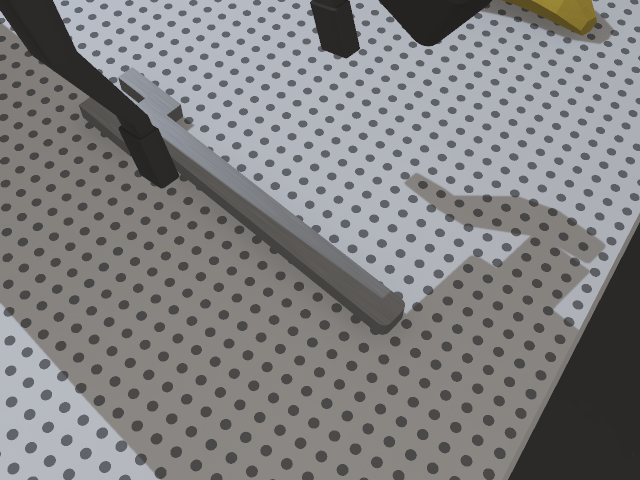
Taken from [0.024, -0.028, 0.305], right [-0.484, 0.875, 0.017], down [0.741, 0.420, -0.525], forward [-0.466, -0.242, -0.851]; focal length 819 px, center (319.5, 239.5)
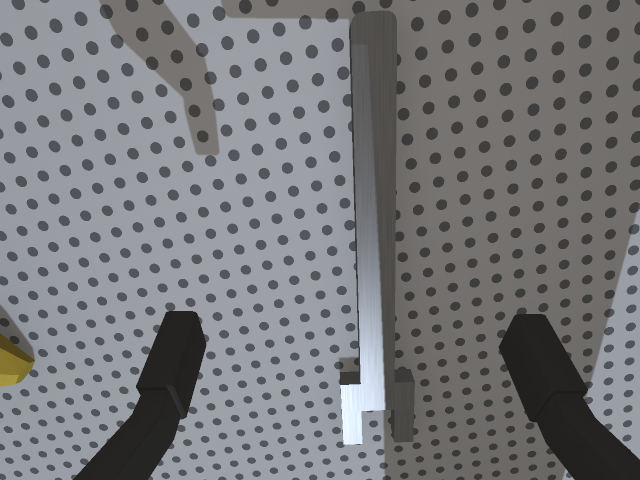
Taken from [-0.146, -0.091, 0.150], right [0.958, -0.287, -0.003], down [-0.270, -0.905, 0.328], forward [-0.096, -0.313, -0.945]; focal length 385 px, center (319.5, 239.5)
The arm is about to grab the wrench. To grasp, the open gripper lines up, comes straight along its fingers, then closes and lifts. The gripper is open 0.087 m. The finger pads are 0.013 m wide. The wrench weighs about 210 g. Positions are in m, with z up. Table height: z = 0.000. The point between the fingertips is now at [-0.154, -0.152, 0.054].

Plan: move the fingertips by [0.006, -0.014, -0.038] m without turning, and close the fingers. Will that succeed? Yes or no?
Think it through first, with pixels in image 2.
Open fingertips: [257, 302] and [481, 304]
Their height above the table: 0.016 m
Way in: clear.
Between the pads: nothing. They close 0.005 m short of it.
Answer: No

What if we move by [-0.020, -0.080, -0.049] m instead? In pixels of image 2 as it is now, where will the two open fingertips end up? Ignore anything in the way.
[258, 423] and [440, 424]

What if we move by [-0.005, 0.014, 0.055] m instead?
[18, 465] and [627, 470]

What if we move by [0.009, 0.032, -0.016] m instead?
[205, 202] and [495, 204]

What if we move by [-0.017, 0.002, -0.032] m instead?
[181, 288] and [418, 290]

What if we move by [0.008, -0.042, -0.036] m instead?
[285, 361] and [499, 363]

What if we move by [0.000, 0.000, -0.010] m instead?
[211, 311] and [491, 314]
